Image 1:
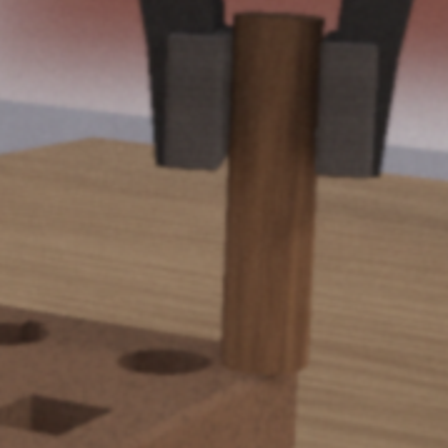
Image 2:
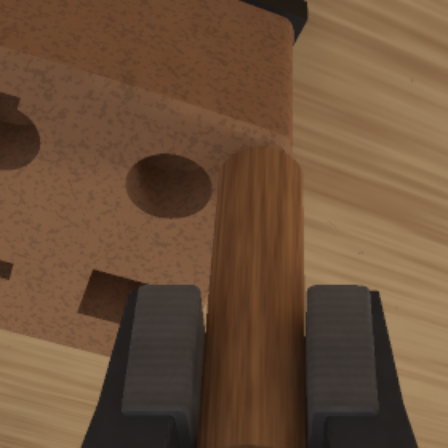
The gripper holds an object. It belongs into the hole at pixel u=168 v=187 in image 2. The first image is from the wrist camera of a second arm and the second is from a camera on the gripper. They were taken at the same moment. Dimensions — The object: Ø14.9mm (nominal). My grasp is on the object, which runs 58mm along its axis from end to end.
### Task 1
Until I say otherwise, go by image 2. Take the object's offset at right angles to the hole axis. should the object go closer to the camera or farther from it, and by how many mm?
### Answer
farther from the camera, 4 mm

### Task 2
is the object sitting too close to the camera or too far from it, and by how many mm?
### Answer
too close to the camera, 4 mm

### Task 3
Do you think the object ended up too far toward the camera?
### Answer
Yes

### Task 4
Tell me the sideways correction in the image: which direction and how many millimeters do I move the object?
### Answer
Left, 16 mm

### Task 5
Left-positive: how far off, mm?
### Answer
-16 mm
